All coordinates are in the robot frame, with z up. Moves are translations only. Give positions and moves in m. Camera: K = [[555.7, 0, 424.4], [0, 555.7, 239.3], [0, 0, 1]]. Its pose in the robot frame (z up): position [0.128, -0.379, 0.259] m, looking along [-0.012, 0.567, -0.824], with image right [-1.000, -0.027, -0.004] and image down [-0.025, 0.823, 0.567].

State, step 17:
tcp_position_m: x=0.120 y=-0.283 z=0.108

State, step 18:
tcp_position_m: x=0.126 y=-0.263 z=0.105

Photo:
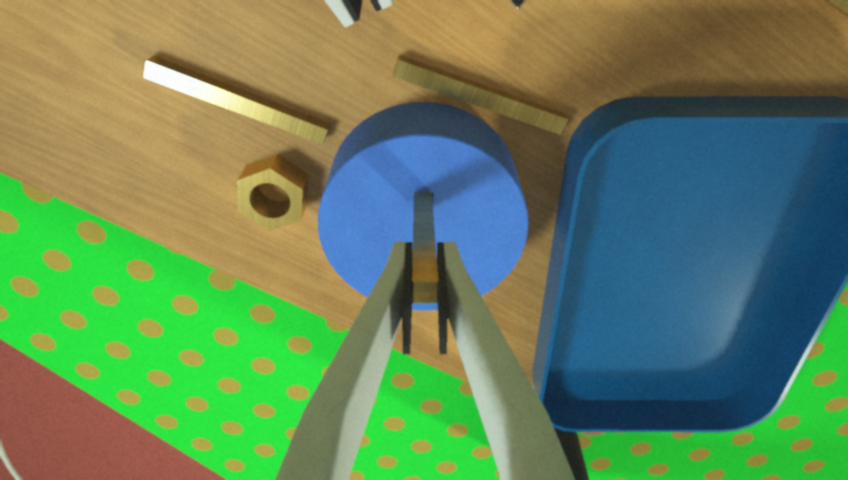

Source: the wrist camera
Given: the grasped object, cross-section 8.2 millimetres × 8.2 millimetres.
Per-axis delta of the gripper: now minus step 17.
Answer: x=0.006 y=0.020 z=-0.003
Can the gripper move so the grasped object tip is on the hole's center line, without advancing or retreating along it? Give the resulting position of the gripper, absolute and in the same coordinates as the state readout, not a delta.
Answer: x=0.125 y=-0.262 z=0.105
